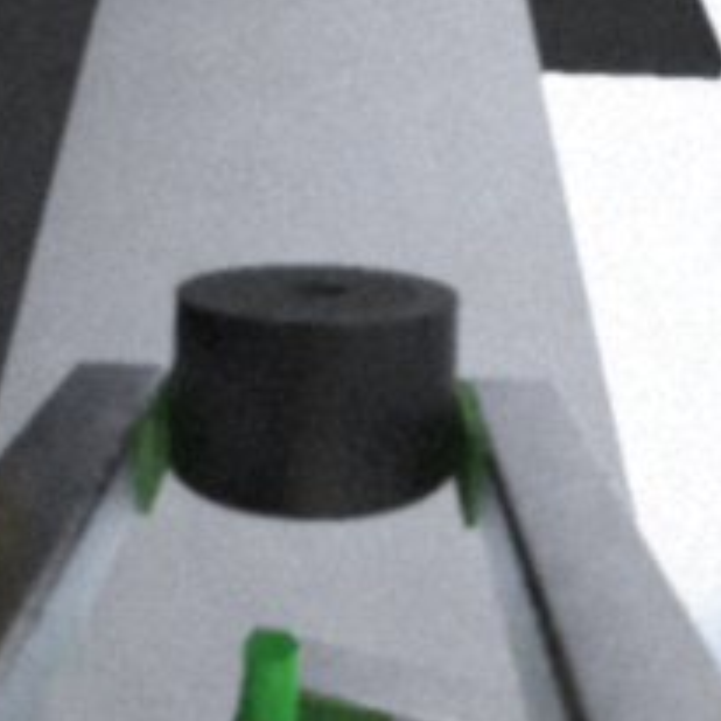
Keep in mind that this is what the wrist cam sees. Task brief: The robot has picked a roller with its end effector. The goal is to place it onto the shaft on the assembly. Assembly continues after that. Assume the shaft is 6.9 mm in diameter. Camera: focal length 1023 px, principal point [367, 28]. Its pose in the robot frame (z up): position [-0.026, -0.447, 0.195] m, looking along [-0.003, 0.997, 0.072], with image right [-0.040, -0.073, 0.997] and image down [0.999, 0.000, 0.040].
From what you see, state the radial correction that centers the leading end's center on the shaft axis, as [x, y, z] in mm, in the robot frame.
[0.0, -2.6, -4.2]
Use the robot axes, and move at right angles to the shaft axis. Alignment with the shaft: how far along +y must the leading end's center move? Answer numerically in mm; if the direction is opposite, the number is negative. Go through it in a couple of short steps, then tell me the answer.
Move right ≈ -4.1 mm, along [0.01, -0.02, 1.00]
Move to the far side ≈ -2.7 mm, along [0.00, 1.00, 0.02]
y: -4.1 × -0.02 + -2.7 × 1.0 = -2.6 mm
Answer: -2.6
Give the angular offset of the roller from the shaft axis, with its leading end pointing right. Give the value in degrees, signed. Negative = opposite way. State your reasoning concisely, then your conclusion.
Leading end at [312, 463]
20 mm back along its center line: [317, 305]
If it were straight, that would be at [319, 306]
The difference has a component of 1.4 px left
At about 7.78 px/mm, that's 1.4 / 7.78 = 0.2 mm
Its back end leans asin(0.2 / 20) = 1° that way, so its leading end points right
Answer: 1
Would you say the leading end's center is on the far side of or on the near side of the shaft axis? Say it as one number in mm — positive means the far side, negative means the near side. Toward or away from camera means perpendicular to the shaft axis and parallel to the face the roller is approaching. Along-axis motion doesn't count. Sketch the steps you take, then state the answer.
Leading end at [312, 463], shaft at [271, 644]
Gap along the axis ≈ 21.7 mm
Pushed straight on, it lands at [304, 632]
Its miss has a component of 12.9 px to the far side
Scale that way ≈ 4.71 px/mm
Offset = 12.9 / 4.71 = 2.7 mm
Answer: 2.7
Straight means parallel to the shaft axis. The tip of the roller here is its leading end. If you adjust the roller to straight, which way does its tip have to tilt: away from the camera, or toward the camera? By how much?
Away from the camera, 3 degrees
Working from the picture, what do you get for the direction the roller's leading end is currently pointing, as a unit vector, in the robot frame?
[1.00, -0.05, 0.00]
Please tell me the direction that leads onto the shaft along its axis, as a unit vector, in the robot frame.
[1.00, 0.00, -0.01]
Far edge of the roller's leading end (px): [312, 416]
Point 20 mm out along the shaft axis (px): [278, 484]
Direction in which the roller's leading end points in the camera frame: [-0.03, 1.00, -0.05]
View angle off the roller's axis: 70°
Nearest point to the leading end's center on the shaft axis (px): [279, 471]
